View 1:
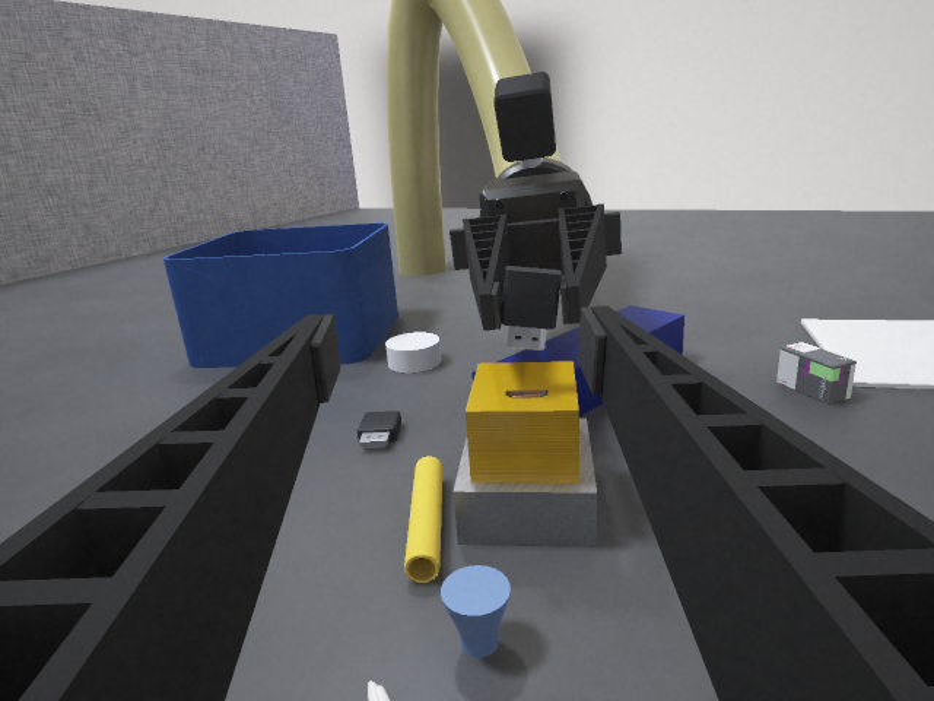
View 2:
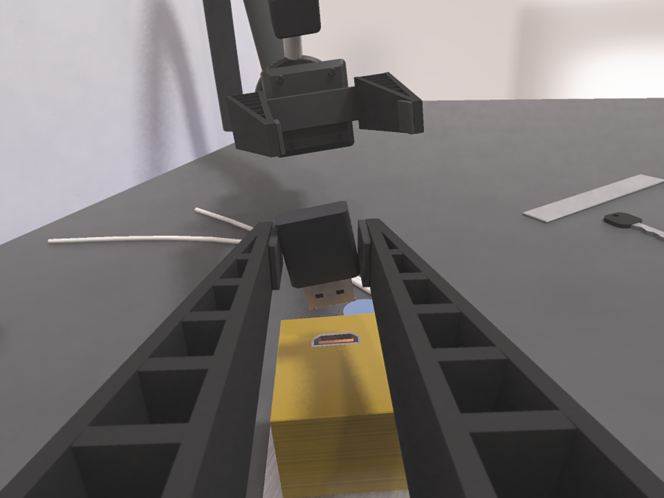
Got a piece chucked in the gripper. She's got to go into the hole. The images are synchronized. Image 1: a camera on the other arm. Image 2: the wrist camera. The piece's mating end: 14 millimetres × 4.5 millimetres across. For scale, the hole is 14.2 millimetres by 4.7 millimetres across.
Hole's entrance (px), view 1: [526, 394]
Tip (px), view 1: [525, 347]
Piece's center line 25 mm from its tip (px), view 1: [532, 282]
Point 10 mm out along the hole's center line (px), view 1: [525, 369]
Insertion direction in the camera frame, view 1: [0.07, 0.94, 0.35]
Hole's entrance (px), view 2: [336, 339]
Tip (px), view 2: [332, 301]
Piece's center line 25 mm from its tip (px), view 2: [314, 227]
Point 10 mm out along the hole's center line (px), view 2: [333, 313]
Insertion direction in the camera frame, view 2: [0.08, 0.90, 0.44]
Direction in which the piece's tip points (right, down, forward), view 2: [0.20, 0.86, 0.46]
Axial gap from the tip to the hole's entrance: 17.1 mm
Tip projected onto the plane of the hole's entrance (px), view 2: [336, 347]
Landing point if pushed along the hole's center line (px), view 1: [527, 389]

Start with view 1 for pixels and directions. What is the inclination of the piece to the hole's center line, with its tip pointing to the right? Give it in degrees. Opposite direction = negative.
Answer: -7.4

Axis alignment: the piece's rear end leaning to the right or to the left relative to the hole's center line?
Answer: Right

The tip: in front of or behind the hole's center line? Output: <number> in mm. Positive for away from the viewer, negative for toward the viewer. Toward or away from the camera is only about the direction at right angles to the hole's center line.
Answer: 4.4

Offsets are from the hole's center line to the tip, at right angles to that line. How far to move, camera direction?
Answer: 4.4 mm toward the camera.
